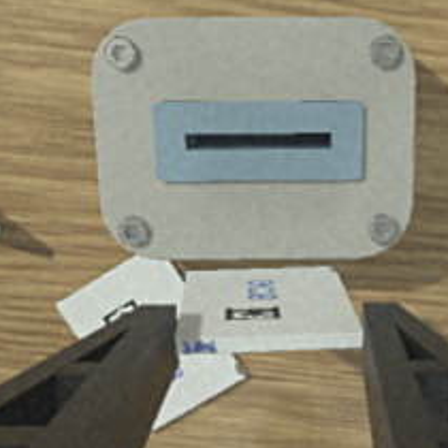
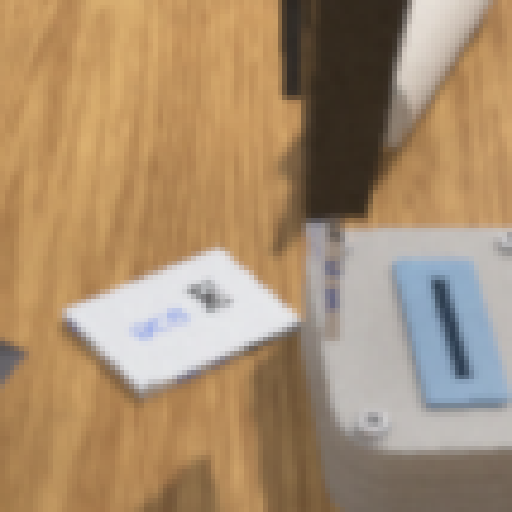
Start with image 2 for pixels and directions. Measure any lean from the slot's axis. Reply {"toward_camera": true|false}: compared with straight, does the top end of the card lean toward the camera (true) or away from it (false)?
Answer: {"toward_camera": true}
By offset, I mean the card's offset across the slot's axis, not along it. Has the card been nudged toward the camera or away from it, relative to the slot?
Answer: Toward it
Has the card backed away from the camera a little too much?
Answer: No
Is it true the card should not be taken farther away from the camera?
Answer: No
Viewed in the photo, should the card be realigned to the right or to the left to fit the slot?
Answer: Right
